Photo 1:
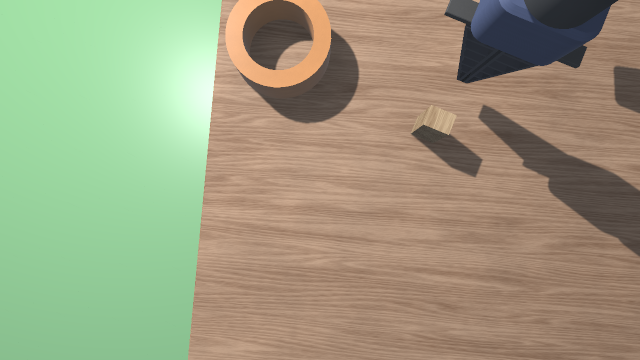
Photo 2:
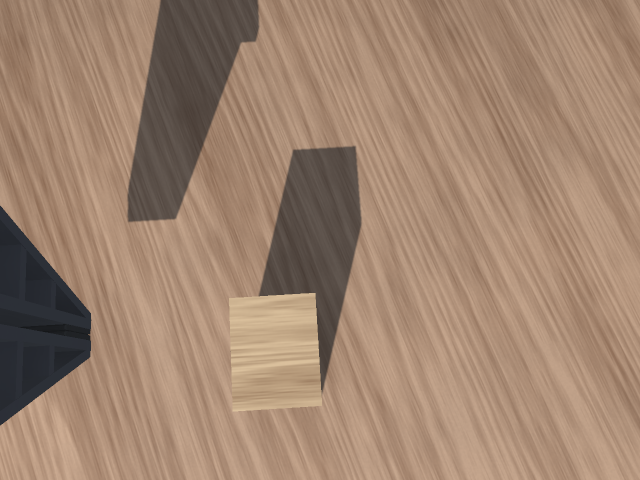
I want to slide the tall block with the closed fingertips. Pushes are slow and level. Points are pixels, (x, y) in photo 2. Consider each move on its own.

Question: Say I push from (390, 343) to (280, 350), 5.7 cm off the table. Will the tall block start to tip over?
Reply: Yes

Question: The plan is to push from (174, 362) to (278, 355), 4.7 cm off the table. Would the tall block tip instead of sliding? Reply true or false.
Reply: true
